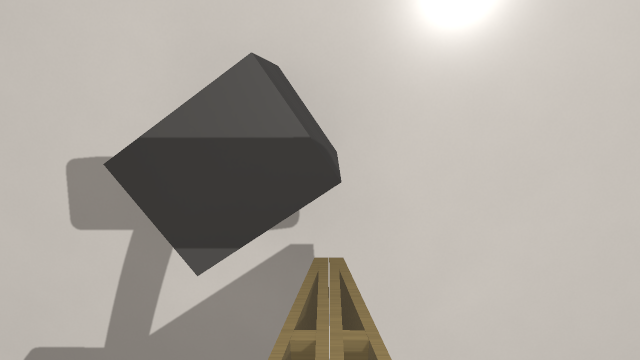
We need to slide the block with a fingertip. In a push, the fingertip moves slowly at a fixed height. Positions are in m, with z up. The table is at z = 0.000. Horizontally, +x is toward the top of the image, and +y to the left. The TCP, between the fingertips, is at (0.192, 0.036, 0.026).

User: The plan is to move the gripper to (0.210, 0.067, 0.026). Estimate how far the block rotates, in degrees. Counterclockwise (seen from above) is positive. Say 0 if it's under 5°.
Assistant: -31

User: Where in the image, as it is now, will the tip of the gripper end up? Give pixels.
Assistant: (218, 220)

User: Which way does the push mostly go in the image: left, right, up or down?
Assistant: left
